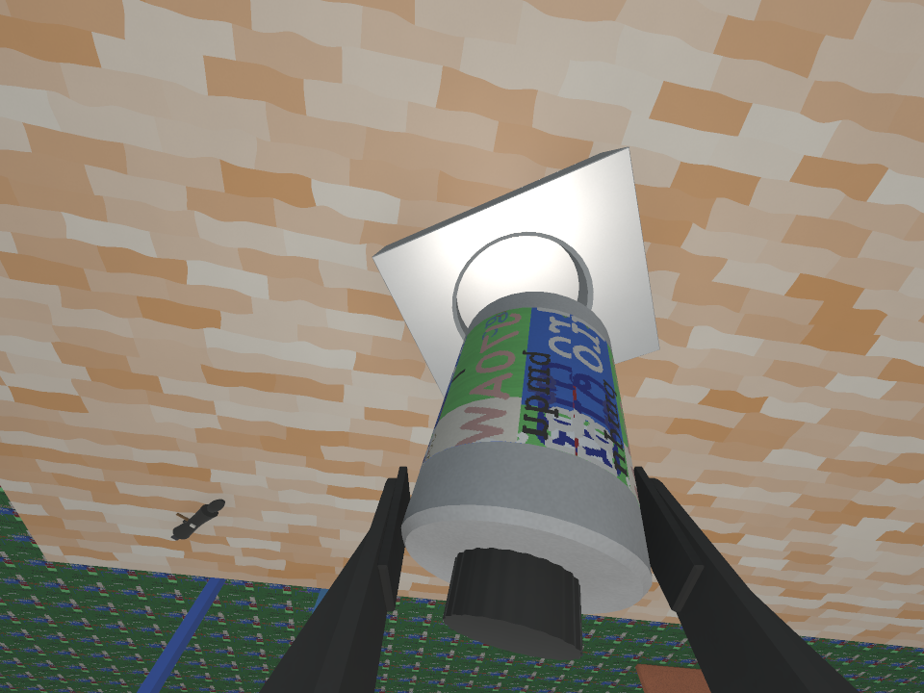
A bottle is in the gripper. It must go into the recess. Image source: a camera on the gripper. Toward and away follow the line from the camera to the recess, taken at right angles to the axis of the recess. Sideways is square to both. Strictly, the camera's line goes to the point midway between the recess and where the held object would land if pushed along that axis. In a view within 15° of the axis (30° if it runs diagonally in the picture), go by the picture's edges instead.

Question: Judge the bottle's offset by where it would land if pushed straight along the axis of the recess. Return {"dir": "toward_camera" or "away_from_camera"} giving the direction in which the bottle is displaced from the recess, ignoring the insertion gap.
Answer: {"dir": "away_from_camera"}
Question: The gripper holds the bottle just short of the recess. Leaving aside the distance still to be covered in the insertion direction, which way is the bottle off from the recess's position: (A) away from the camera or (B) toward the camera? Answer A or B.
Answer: A
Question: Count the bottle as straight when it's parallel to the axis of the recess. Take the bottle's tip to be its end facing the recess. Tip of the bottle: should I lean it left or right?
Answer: Left.
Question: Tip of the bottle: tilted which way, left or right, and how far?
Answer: 17° to the right
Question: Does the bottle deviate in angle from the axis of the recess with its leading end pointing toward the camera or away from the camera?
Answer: toward
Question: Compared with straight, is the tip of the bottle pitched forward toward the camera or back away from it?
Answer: The tip is pitched forward toward the camera.
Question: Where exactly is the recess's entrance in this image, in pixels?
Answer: (522, 305)
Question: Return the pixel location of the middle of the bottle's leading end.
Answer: (534, 350)
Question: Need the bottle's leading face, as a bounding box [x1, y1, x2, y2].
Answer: [470, 293, 604, 394]
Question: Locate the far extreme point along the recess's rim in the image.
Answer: (545, 358)
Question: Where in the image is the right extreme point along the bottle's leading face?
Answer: (603, 334)
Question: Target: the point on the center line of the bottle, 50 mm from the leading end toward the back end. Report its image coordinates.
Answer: (525, 455)
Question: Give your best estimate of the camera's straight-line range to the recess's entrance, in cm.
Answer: 16.7 cm
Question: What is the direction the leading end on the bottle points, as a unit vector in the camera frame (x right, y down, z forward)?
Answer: [0.21, -0.65, 0.73]
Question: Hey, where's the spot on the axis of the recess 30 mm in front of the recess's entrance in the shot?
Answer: (533, 329)
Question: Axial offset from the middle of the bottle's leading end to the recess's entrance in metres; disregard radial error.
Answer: 0.031 m
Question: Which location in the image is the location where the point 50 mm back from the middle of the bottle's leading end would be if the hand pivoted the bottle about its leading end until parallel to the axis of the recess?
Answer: (567, 428)
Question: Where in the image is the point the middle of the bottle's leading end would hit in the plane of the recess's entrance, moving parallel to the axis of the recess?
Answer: (522, 322)
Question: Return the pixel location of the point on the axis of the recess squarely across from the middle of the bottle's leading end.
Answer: (534, 330)
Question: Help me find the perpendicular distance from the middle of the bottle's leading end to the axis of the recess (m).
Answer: 0.009 m
